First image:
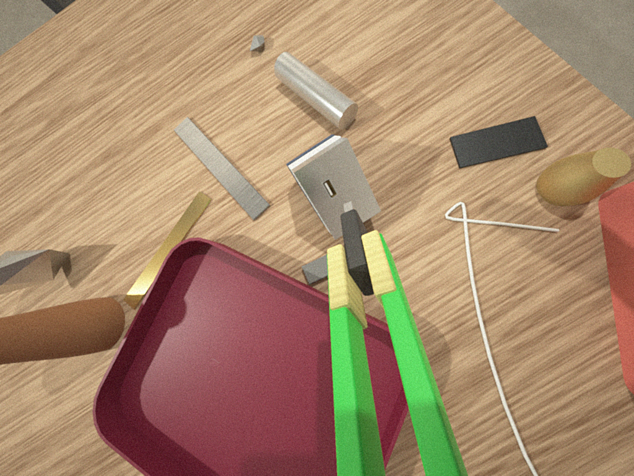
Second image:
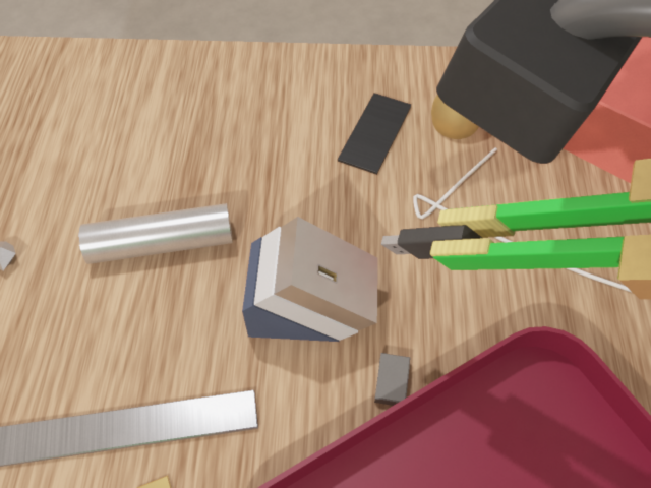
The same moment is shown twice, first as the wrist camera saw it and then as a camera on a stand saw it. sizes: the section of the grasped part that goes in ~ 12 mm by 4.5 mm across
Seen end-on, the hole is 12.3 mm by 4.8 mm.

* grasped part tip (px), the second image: [389, 245]
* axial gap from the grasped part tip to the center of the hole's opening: 42.5 mm
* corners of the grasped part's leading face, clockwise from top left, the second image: [382, 235], [398, 246], [396, 255], [380, 244]
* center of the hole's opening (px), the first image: [330, 188]
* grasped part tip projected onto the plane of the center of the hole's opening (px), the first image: [330, 191]
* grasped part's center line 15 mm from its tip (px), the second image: [414, 244]
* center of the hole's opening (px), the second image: [327, 273]
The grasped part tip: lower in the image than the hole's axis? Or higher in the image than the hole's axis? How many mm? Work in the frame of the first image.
2.1 mm lower
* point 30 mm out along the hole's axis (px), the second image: [368, 252]
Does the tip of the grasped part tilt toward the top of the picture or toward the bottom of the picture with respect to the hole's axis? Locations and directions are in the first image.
up
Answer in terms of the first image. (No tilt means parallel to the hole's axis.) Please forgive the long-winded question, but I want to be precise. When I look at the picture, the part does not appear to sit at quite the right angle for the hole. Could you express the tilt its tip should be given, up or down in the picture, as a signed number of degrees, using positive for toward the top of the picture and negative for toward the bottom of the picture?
-15°
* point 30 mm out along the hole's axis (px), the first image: [343, 200]
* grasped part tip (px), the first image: [351, 211]
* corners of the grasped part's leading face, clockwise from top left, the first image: [343, 204], [351, 200], [360, 217], [352, 221]
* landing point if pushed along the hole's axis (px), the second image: [330, 276]
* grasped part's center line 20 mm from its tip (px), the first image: [356, 235]
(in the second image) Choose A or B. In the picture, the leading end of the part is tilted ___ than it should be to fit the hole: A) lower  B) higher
B
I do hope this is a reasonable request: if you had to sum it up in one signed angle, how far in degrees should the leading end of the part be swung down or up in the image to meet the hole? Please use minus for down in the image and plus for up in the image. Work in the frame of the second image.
-18°
